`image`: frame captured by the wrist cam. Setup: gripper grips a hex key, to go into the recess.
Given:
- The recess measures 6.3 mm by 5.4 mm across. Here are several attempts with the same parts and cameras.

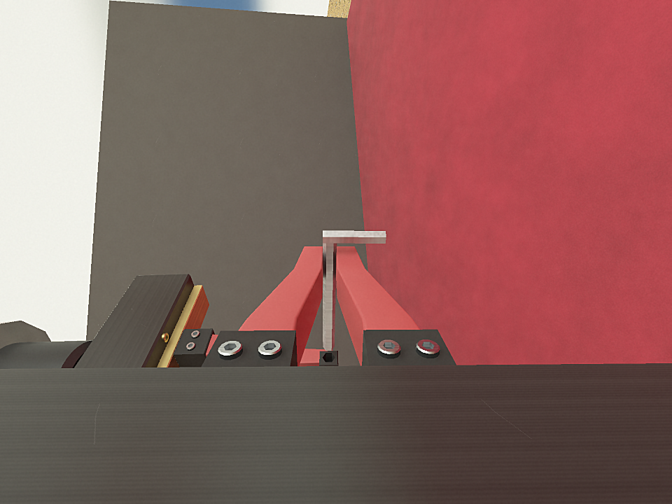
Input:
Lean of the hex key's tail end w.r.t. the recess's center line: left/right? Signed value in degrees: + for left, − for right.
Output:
-2
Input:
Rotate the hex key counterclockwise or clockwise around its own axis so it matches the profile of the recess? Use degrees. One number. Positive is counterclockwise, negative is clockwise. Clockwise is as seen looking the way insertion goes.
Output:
0
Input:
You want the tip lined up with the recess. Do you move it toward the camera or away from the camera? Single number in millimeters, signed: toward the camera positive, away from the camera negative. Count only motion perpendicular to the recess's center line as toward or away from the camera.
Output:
1.7
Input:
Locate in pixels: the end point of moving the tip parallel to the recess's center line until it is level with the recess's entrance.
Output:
[328, 354]
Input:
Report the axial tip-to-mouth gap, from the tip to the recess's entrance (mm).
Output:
6.0 mm

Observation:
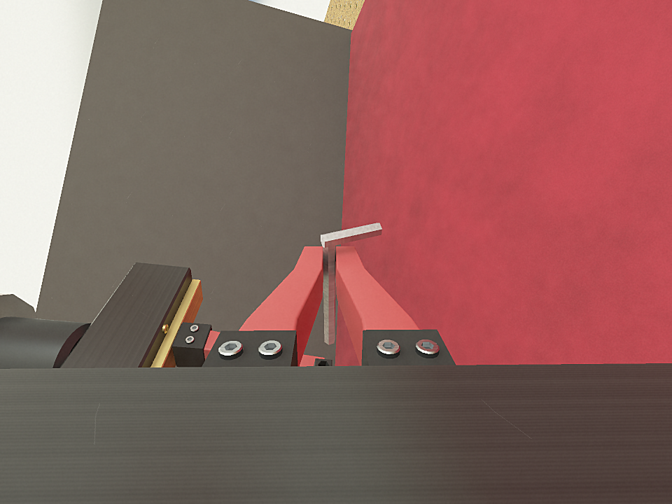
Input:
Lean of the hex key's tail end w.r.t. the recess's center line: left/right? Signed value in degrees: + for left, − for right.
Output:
9
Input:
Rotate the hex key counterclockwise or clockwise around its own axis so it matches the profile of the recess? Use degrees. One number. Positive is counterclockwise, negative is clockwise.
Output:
-21
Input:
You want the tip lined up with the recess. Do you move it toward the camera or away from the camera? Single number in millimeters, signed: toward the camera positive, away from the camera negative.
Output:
0.0
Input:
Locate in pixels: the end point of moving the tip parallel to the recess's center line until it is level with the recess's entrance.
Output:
[323, 365]
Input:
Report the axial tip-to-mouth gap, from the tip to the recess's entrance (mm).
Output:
21.1 mm

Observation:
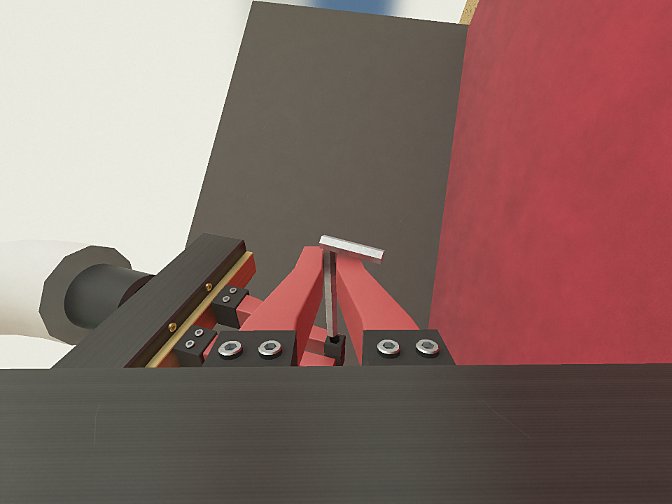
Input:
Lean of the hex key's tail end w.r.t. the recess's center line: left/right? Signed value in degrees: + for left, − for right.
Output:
1
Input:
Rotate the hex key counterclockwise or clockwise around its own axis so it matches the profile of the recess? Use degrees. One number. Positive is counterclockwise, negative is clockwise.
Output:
5
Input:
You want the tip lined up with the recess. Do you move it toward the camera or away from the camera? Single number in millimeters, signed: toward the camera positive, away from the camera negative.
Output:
0.1
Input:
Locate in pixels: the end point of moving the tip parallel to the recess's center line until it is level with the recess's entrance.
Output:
[332, 339]
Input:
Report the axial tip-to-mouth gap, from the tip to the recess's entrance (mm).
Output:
4.8 mm

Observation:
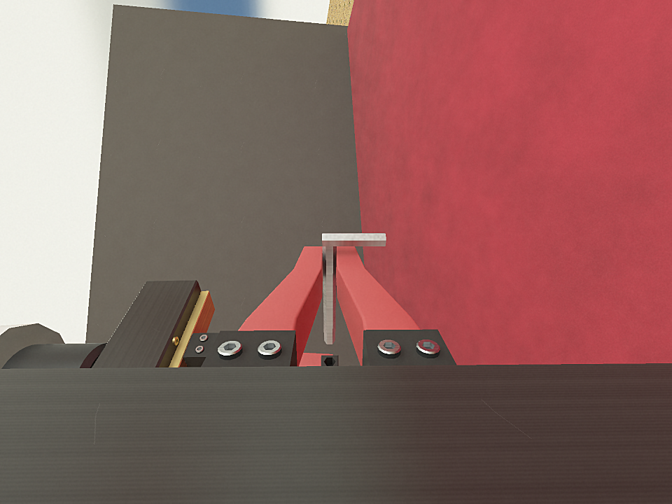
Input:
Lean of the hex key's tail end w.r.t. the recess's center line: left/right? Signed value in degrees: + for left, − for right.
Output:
0
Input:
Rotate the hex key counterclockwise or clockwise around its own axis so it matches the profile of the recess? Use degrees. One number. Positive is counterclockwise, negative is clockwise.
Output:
0
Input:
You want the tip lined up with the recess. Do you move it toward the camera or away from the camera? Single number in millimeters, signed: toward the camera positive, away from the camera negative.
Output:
0.0
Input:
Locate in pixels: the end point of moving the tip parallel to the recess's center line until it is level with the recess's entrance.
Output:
[329, 361]
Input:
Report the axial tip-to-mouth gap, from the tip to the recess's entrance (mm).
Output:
17.5 mm

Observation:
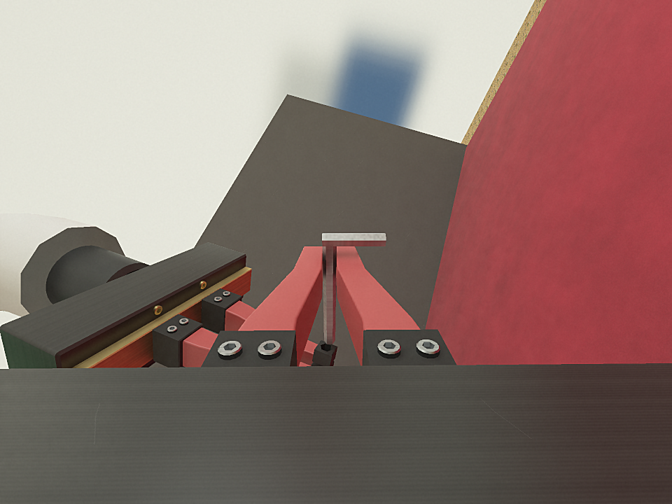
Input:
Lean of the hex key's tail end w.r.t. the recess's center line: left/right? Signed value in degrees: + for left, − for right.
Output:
8
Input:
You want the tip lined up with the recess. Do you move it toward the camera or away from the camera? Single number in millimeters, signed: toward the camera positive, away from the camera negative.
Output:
2.9
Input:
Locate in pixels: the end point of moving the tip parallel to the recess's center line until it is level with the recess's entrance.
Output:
[328, 344]
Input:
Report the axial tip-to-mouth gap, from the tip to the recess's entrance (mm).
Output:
2.2 mm
